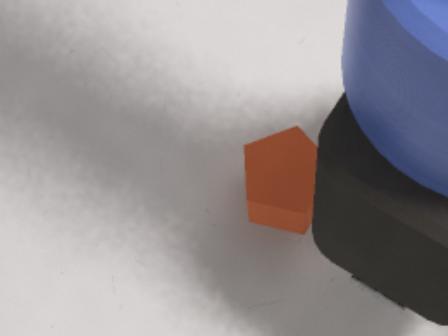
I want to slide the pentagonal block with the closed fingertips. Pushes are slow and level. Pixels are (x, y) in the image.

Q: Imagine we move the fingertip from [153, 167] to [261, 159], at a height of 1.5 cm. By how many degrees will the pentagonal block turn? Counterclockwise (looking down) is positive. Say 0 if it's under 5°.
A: -34
